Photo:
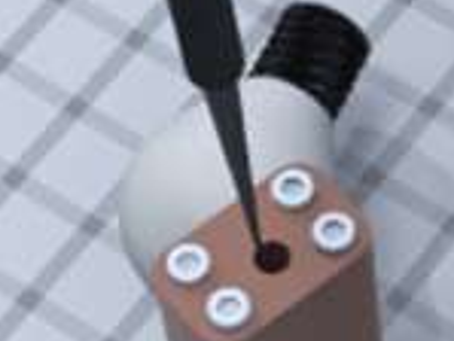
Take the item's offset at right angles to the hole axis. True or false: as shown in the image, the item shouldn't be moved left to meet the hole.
True
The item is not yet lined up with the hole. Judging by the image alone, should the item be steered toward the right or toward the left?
Toward the right
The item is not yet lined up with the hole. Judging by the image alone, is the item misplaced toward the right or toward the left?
Toward the left
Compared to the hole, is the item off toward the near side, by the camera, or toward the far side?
Toward the near side, 1.6 mm.
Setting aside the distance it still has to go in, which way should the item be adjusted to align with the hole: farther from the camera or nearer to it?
Farther
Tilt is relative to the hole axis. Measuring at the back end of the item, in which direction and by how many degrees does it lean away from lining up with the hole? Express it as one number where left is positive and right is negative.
+2°
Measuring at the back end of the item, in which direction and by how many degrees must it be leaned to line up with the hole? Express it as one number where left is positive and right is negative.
-2°
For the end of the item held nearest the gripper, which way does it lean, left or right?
left
